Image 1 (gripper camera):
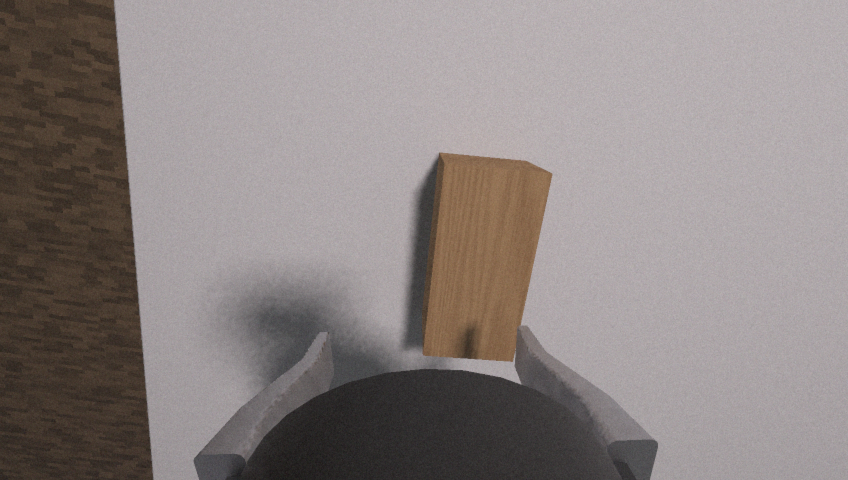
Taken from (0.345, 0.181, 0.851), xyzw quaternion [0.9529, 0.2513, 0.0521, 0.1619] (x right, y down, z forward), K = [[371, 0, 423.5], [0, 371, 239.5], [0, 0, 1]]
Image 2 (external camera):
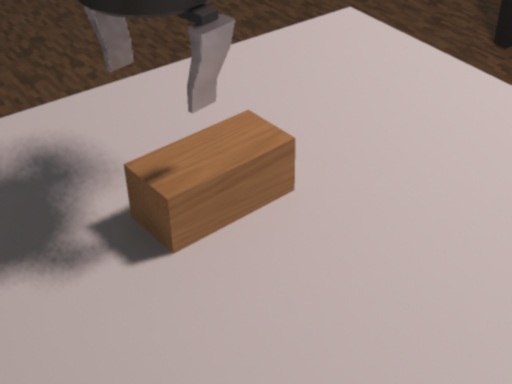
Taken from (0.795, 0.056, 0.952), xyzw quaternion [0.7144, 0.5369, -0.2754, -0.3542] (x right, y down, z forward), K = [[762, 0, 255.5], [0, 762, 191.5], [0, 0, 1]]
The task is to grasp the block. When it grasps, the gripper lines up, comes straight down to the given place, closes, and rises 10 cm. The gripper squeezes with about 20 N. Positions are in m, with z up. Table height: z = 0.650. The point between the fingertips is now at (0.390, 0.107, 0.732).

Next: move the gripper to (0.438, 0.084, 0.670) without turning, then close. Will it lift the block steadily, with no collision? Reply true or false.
false

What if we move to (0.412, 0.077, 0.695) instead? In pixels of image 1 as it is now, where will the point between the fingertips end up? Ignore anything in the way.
(430, 366)

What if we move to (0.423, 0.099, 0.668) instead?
(465, 314)

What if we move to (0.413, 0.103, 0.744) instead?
(473, 403)

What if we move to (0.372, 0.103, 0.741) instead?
(373, 353)
